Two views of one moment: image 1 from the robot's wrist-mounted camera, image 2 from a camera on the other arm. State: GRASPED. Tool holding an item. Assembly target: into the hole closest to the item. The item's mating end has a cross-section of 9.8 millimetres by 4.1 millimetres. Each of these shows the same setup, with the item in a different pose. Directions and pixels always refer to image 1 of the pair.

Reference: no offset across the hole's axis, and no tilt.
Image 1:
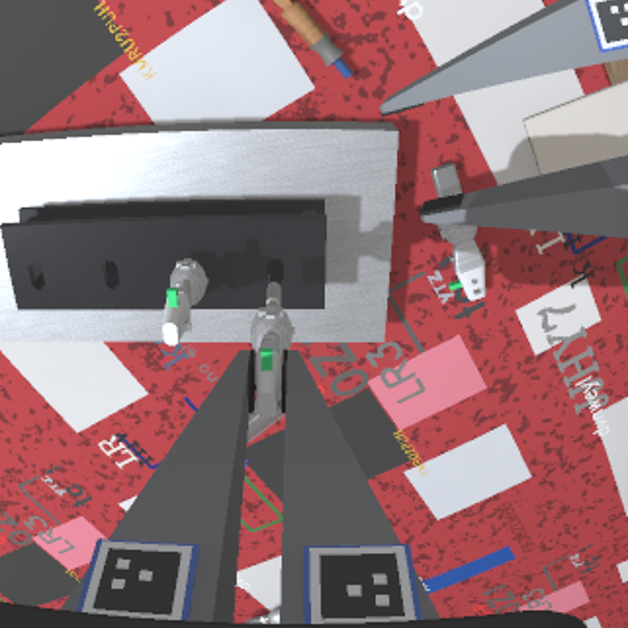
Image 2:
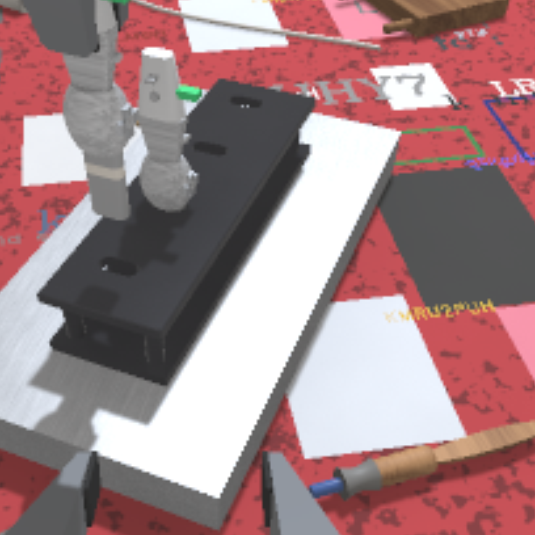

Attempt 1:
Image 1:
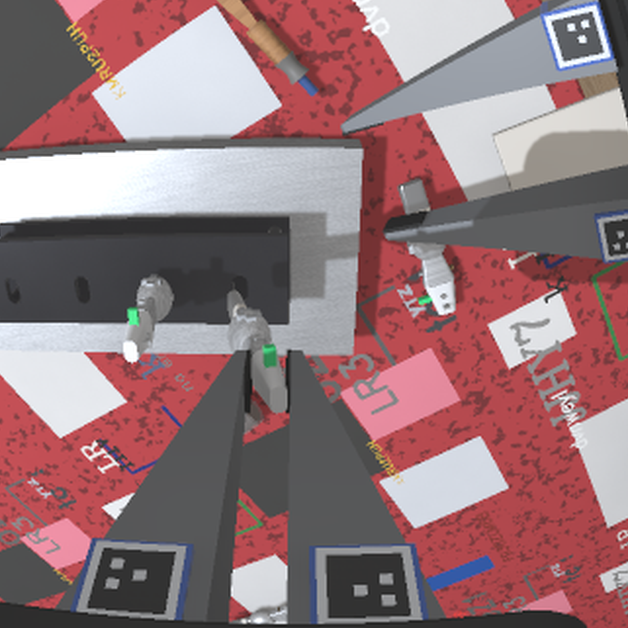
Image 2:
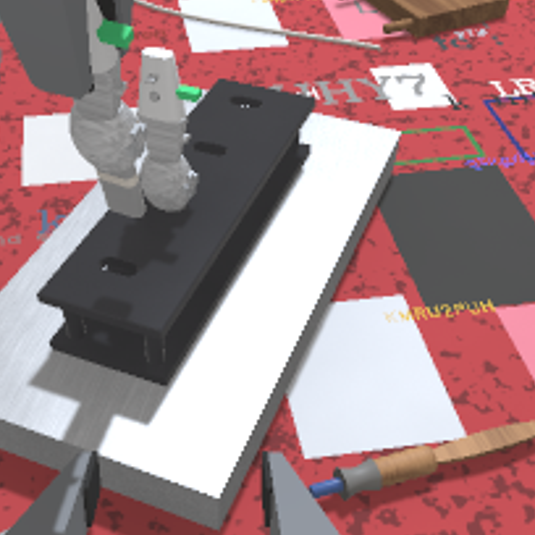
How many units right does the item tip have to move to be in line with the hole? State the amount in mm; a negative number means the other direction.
1.0
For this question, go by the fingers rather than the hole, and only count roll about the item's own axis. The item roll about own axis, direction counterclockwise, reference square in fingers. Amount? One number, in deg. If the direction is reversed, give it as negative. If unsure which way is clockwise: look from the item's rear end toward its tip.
1
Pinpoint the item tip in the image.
(234, 303)

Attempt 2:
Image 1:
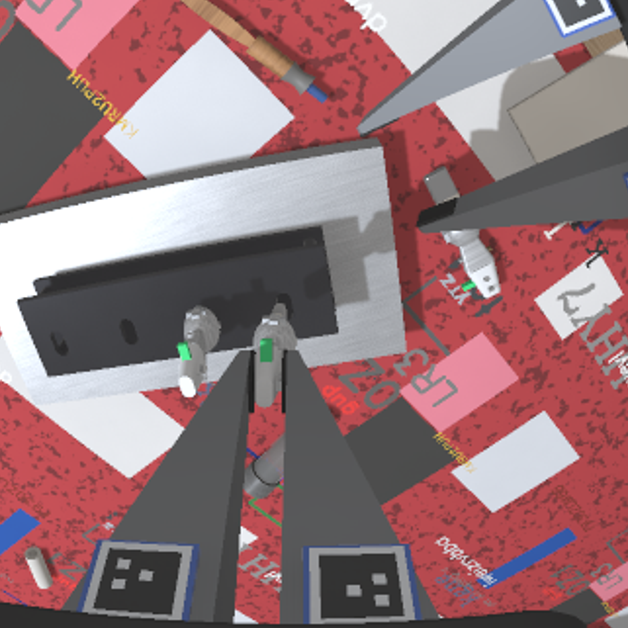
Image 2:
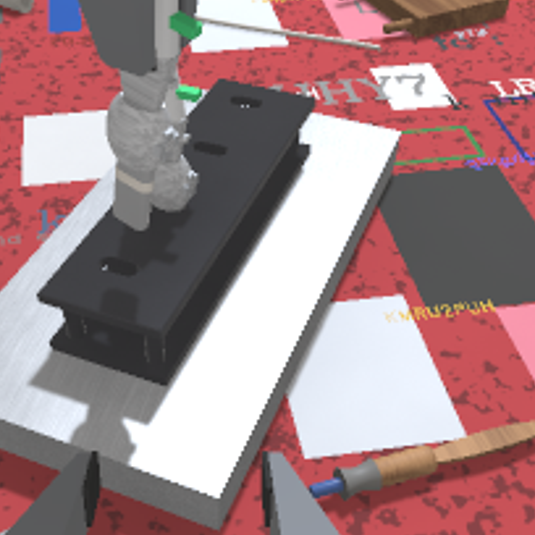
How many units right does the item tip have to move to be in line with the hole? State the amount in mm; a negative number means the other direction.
1.5
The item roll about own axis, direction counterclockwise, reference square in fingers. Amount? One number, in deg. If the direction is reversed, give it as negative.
0
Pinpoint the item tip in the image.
(280, 316)

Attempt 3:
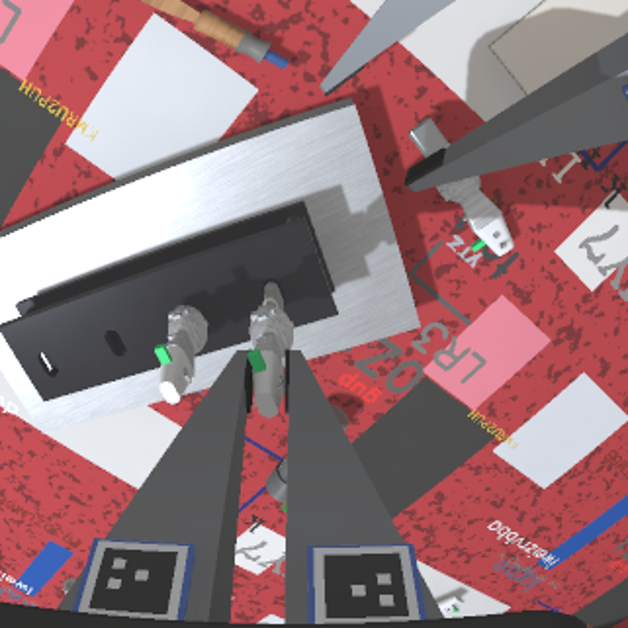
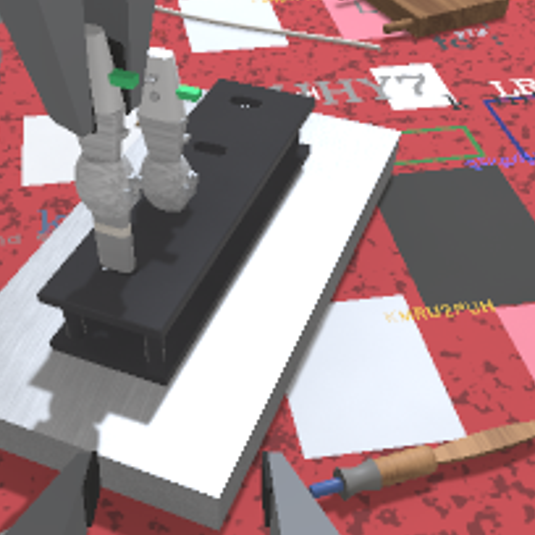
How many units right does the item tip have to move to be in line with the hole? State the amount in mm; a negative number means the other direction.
-0.1
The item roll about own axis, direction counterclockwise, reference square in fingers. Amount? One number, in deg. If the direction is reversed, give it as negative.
19
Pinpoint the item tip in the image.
(274, 294)

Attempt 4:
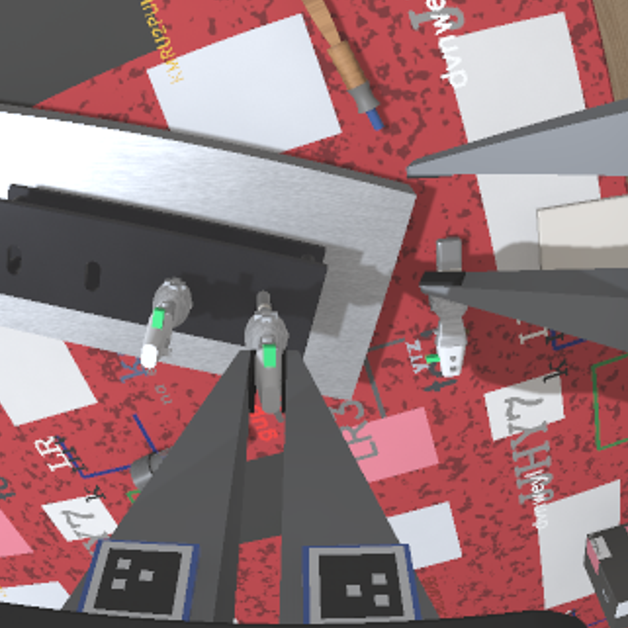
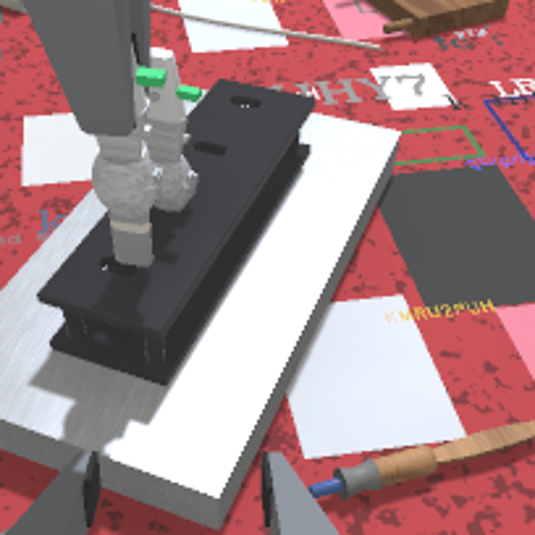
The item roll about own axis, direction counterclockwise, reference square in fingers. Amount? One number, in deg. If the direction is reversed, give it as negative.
-1
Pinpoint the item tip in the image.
(263, 304)
